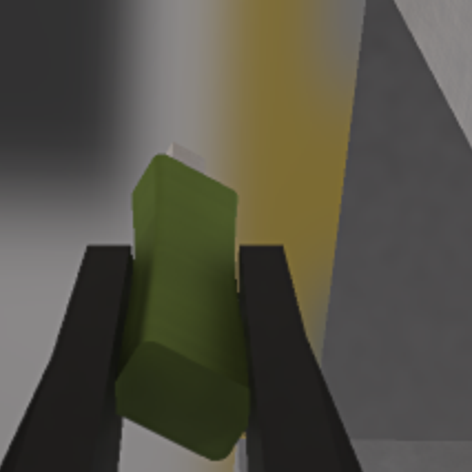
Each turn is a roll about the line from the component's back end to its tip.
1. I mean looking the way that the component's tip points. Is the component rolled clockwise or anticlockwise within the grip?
Clockwise
